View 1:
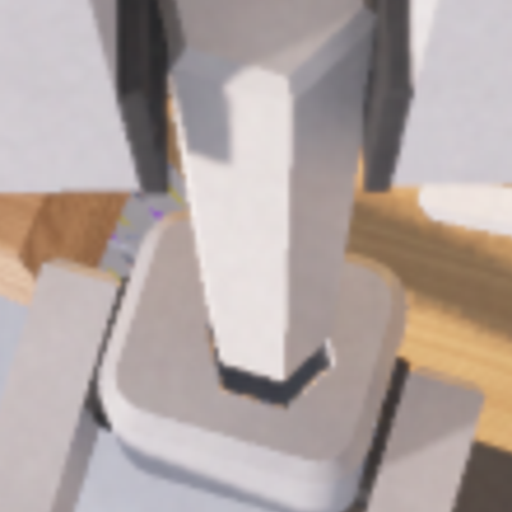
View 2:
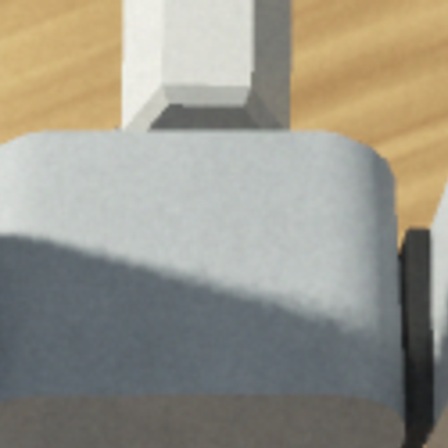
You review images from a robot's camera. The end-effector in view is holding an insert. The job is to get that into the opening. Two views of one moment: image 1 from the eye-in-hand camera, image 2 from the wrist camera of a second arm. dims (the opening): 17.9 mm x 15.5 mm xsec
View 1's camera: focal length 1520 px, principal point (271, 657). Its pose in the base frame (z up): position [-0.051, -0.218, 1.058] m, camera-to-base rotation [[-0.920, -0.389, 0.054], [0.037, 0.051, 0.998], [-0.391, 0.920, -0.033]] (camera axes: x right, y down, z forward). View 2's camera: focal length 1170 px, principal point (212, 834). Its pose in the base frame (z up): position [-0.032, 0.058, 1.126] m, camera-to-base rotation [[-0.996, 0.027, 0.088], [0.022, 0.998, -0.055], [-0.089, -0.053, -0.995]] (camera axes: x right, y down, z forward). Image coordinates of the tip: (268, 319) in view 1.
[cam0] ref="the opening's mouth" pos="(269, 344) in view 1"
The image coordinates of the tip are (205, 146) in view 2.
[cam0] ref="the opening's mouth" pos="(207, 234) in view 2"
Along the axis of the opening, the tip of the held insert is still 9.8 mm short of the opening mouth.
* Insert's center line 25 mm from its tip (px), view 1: (268, 267)
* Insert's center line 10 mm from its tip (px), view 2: (207, 50)
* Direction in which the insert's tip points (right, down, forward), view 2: [-0.02, 1.00, -0.04]
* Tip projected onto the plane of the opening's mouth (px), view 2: (206, 234)
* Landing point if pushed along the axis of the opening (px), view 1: (269, 344)

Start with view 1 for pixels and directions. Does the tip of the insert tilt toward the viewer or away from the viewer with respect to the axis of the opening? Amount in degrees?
Away, 6 degrees

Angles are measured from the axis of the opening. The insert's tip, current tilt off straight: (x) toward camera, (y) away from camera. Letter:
y

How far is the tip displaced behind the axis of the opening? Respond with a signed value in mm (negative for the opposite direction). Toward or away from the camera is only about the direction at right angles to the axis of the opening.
0.1

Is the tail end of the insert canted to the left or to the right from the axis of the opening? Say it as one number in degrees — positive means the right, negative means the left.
0

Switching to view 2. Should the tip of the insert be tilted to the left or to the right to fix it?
The tip should be tilted to the right.

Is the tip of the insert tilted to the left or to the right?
The tip is tilted to the left.
